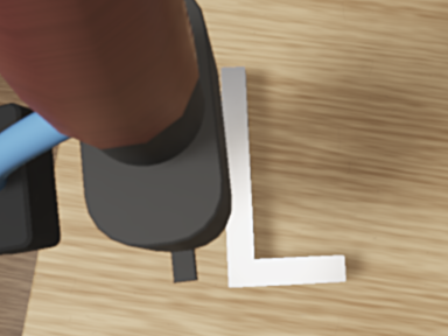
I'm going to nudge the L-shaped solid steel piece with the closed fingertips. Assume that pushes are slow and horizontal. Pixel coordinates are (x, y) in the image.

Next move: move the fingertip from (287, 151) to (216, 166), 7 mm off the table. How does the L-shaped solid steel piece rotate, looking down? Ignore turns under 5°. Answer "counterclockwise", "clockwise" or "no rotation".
counterclockwise
